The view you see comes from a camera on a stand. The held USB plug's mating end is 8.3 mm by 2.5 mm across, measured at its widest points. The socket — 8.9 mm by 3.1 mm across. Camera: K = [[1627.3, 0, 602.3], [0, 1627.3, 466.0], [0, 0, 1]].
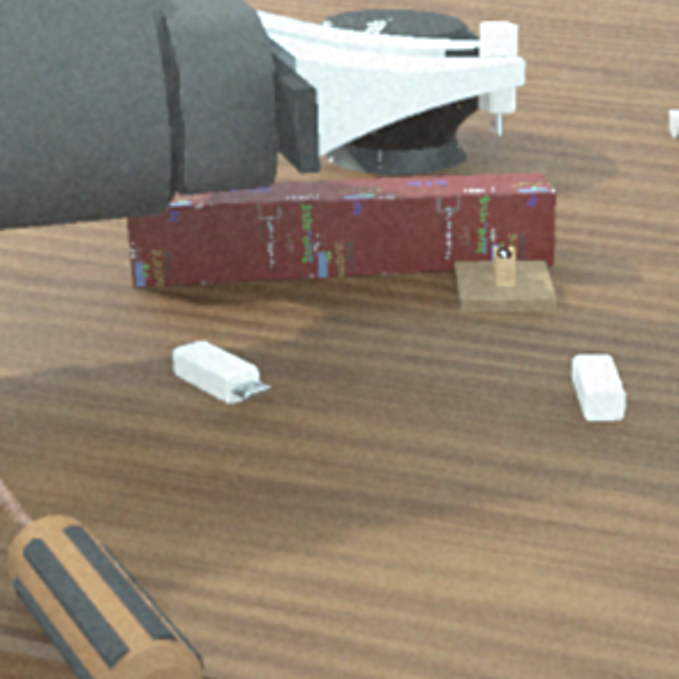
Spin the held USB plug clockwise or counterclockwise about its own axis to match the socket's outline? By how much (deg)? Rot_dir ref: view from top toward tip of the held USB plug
Can't tell exactly from this view: probably between 47° clockwise and 7° clockwise. I'd look again from closer, or from another side.
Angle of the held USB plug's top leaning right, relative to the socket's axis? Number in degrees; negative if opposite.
2
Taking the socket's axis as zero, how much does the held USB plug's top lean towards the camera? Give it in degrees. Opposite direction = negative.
-4
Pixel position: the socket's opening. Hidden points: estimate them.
[504, 253]
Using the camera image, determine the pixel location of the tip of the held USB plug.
[495, 133]
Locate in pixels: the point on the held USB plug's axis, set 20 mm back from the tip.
[497, 67]
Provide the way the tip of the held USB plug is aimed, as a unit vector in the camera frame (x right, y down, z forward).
[-0.06, 0.92, 0.38]
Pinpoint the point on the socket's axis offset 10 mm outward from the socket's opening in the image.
[504, 222]
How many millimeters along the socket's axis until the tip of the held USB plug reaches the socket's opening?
38.6 mm
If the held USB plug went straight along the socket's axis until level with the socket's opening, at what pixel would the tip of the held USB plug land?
[494, 252]
